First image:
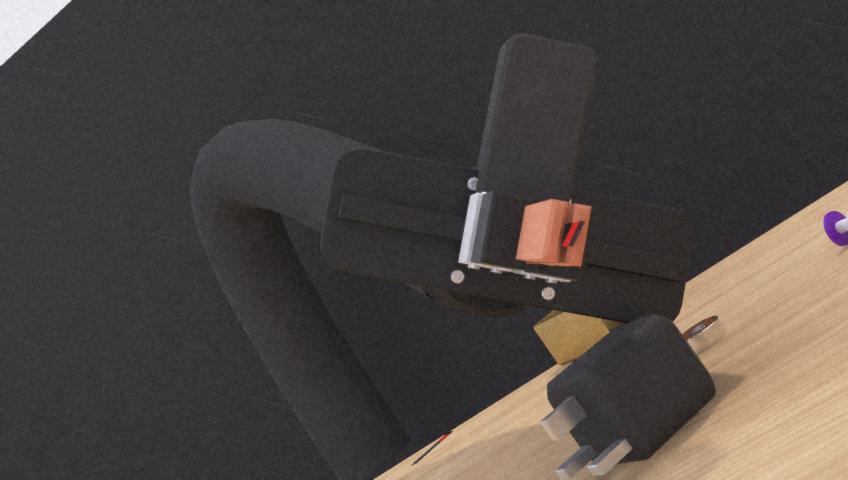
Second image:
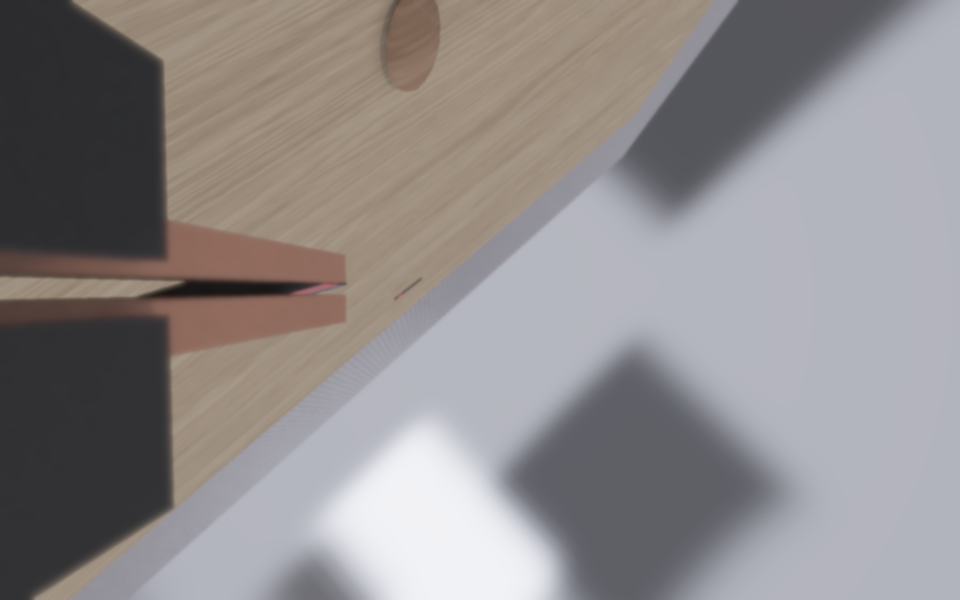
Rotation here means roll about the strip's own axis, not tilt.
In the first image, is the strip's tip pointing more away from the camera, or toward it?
toward
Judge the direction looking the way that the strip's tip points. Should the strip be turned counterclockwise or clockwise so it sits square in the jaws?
clockwise
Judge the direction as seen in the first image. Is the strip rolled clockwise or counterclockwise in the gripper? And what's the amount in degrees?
clockwise, 15°
